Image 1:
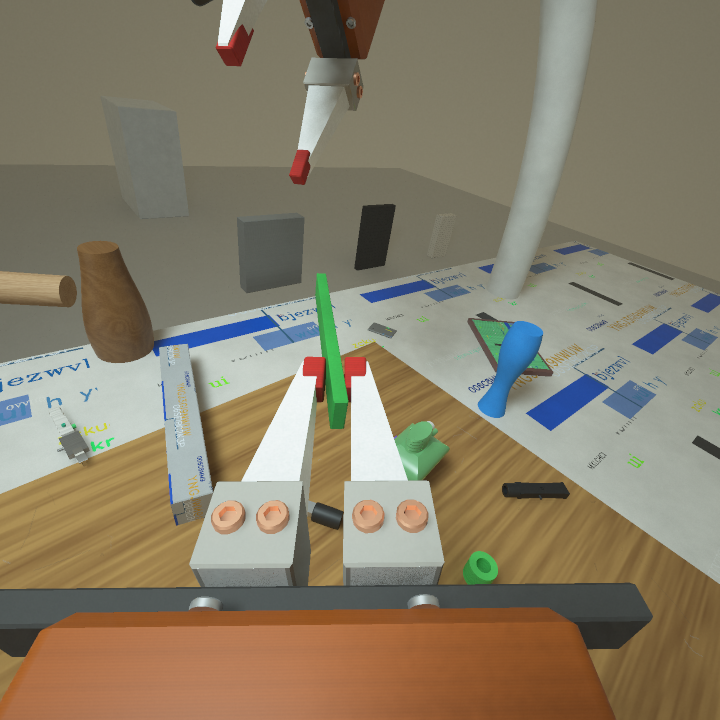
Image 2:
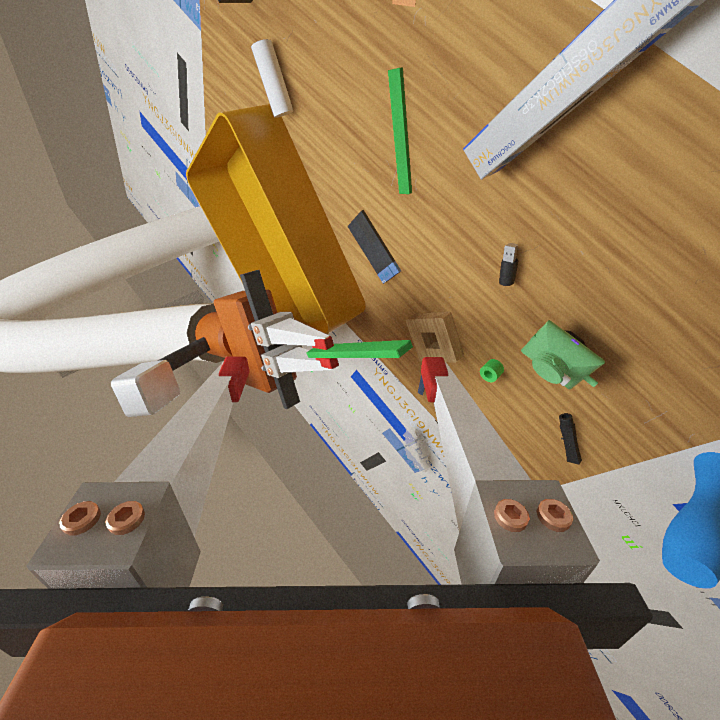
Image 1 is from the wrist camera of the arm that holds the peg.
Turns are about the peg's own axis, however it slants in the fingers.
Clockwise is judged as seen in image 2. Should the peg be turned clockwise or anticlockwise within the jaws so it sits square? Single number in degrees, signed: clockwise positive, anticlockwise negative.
7
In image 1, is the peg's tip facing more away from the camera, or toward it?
Away
